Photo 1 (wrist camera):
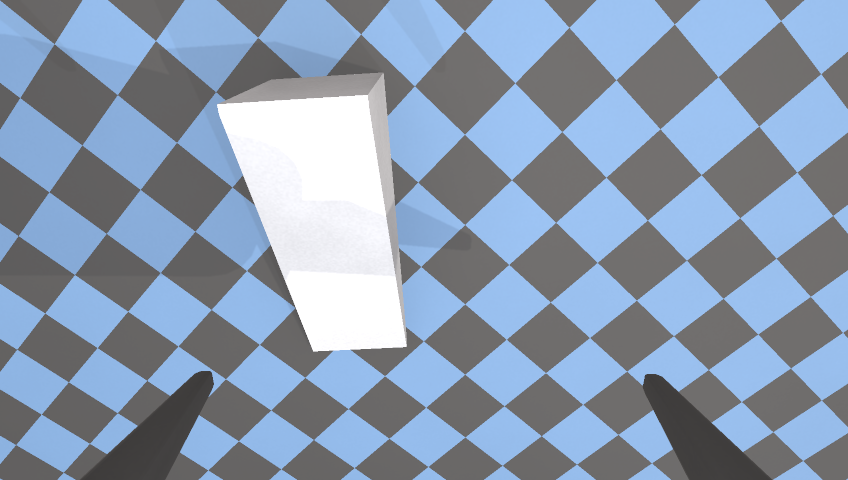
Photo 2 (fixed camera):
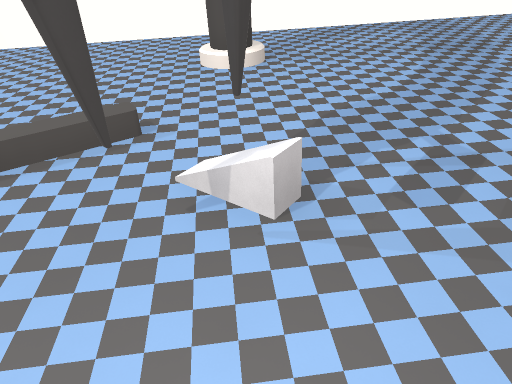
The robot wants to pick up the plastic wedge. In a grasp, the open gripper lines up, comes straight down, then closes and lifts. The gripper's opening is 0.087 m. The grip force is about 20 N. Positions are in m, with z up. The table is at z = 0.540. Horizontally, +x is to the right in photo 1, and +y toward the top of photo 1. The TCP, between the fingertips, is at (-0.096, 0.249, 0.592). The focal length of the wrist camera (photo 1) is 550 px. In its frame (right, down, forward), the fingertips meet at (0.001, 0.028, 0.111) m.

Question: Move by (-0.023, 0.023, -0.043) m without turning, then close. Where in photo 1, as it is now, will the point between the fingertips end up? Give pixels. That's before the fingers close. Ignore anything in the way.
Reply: (340, 203)

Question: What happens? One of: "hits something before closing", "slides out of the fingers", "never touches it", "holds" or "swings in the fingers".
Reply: holds
